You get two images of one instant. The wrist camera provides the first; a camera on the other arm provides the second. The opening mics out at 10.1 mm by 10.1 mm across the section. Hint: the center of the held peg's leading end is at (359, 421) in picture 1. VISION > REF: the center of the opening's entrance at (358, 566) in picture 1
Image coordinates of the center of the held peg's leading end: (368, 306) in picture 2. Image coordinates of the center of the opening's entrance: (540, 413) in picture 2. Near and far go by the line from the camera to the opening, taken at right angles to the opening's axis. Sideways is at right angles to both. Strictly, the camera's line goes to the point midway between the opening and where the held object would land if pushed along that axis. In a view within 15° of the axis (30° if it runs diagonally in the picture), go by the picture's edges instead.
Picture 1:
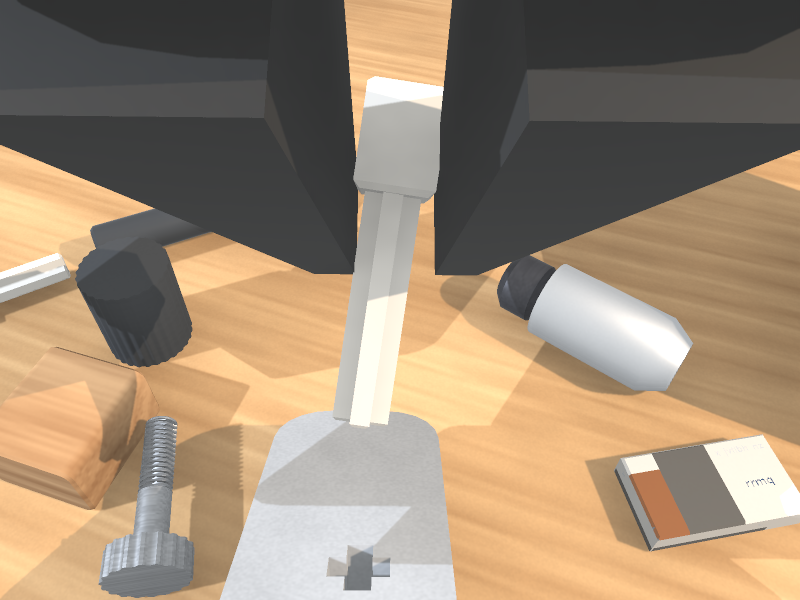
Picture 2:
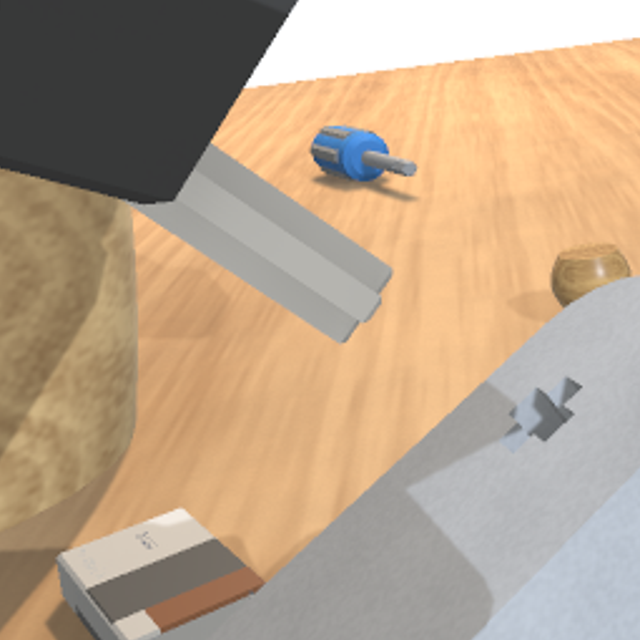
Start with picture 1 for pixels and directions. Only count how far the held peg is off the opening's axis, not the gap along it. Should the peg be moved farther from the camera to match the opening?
No
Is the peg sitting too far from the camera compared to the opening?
Yes
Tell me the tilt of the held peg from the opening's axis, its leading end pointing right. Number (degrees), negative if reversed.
-9
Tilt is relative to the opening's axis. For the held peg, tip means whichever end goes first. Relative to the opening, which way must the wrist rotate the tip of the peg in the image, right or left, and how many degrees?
Right, 9 degrees
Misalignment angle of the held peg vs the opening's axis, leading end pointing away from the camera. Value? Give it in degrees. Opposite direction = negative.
-15
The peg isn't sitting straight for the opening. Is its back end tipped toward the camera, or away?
Away
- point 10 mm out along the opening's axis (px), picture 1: (358, 515)
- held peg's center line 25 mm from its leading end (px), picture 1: (382, 268)
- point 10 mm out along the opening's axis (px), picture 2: (489, 347)
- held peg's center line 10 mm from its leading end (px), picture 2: (286, 252)
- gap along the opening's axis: 2.25 cm
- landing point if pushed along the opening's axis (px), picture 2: (490, 461)
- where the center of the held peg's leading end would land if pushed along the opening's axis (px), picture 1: (361, 536)
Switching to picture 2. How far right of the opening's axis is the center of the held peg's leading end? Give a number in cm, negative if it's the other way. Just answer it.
-0.72
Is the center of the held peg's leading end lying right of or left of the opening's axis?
left
